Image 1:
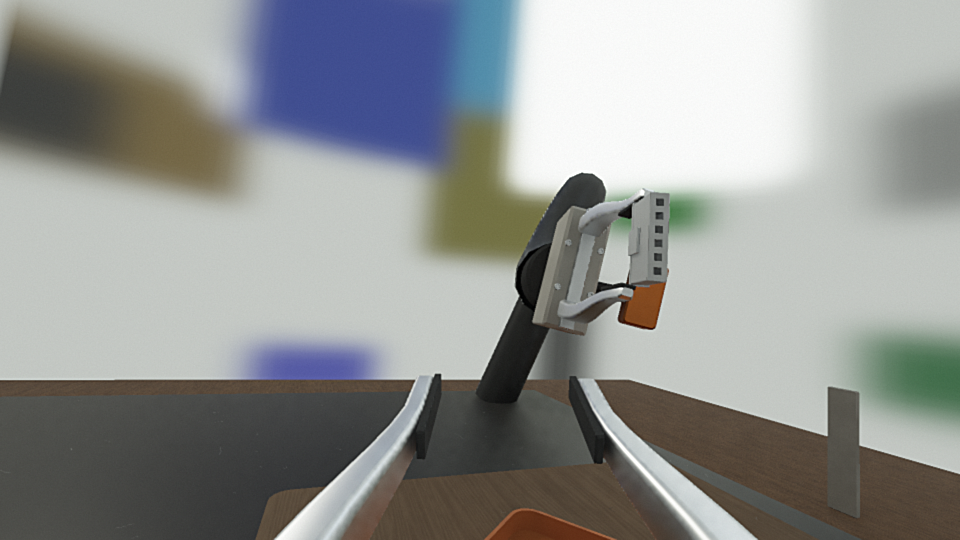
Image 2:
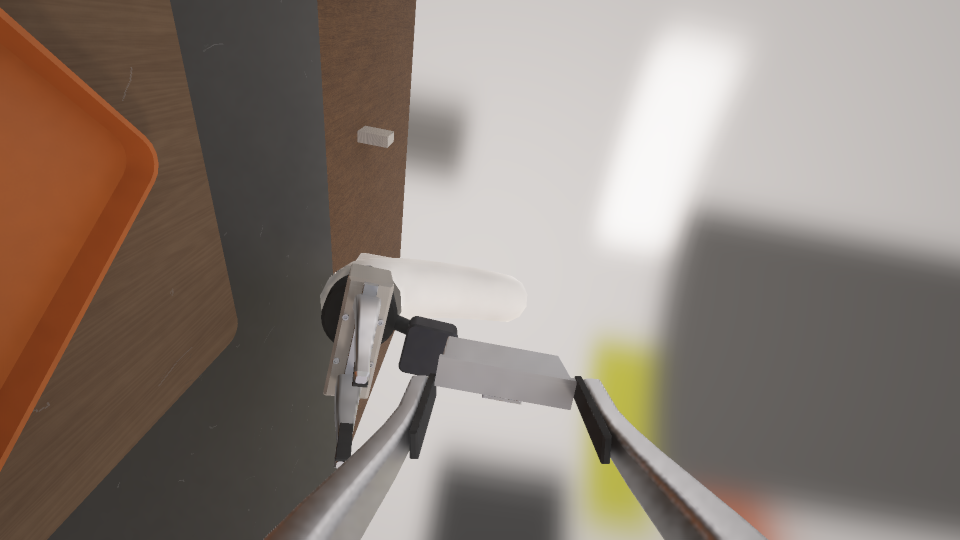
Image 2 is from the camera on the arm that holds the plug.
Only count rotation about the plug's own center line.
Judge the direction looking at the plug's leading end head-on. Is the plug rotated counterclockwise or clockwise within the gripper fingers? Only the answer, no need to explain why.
counterclockwise

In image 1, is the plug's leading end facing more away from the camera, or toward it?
toward

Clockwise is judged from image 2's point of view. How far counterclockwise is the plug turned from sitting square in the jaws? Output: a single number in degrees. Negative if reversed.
-10
